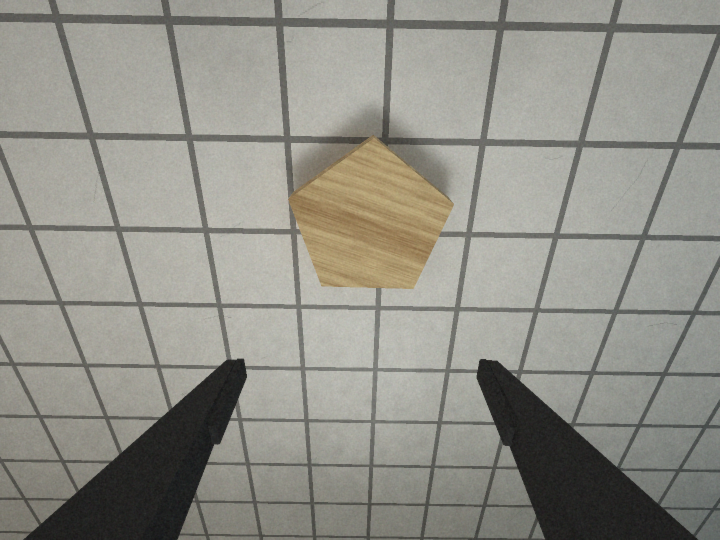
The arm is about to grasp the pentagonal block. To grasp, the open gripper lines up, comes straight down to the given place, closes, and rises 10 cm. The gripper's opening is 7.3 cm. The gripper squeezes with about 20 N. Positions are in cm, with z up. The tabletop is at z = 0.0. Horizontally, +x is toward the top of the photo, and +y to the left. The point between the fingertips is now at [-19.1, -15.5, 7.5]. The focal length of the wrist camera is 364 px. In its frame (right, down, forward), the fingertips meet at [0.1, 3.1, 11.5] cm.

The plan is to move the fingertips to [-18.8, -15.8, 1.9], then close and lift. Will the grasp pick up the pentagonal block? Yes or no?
No

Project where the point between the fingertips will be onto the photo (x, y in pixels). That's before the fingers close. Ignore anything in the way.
[368, 279]

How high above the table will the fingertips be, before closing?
1.9 cm

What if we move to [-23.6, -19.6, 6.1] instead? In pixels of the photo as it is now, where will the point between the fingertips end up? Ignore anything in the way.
[463, 433]

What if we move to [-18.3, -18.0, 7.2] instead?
[441, 343]

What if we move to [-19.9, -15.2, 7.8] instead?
[352, 393]

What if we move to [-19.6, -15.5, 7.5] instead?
[361, 380]
